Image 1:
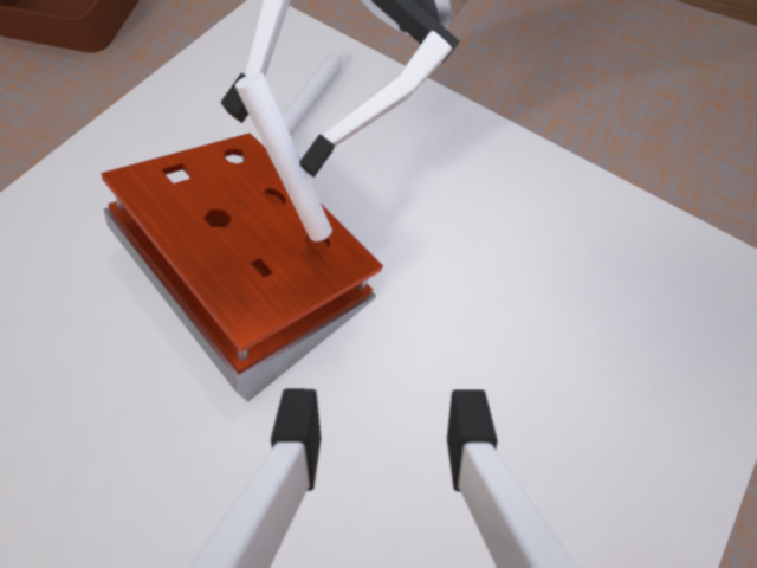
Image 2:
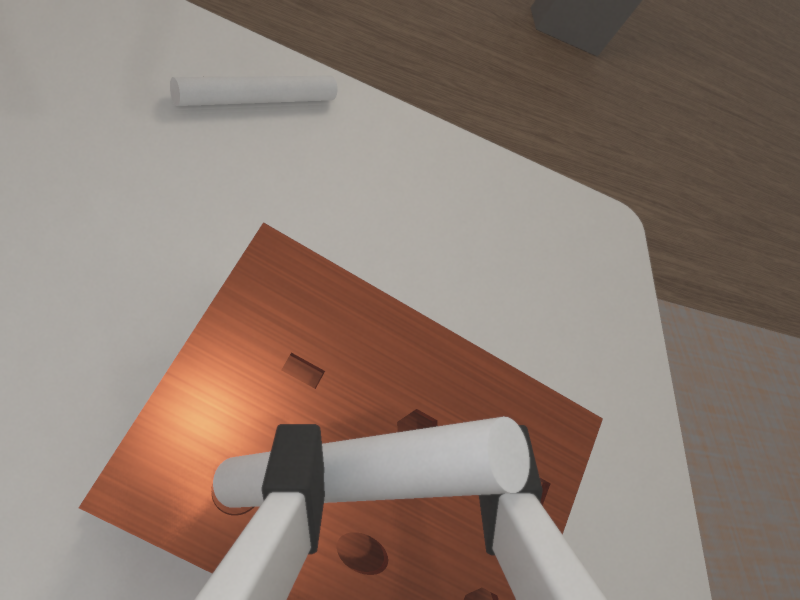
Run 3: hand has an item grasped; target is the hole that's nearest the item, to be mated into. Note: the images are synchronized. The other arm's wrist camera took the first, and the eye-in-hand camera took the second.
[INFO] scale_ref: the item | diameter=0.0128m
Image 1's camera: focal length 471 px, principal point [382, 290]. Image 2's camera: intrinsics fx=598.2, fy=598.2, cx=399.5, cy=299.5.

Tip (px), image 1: [320, 233]
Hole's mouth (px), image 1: [317, 241]
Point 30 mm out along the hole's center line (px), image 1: [327, 202]
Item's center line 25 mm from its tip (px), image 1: [303, 196]
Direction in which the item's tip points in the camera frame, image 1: [0.26, 0.67, 0.70]
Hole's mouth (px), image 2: [237, 489]
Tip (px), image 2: [234, 481]
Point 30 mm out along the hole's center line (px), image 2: [240, 495]
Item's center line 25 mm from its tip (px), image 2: [293, 476]
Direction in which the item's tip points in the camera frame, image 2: [-0.73, 0.25, 0.64]
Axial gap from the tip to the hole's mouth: 9.3 mm
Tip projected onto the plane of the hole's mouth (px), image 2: [234, 480]
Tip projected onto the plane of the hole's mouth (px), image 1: [317, 244]

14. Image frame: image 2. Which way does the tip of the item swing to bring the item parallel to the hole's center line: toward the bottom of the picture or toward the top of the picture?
Up

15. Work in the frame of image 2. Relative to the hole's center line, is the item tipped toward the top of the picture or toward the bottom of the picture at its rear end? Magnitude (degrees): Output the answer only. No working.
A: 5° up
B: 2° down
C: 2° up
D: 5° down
A

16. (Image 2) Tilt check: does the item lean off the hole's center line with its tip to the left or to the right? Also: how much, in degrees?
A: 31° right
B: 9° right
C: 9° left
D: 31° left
D

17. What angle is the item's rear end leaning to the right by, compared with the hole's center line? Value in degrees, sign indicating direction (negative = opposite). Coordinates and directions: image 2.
+31

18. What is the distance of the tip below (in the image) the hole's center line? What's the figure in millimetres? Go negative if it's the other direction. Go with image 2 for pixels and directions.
-2.3

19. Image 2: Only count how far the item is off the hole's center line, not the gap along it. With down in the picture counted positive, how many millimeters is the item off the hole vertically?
-2.3 mm

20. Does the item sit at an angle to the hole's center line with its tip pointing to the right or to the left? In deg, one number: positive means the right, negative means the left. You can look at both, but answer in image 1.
+31

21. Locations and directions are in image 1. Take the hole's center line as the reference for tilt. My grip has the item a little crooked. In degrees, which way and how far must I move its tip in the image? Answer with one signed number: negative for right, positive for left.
31°
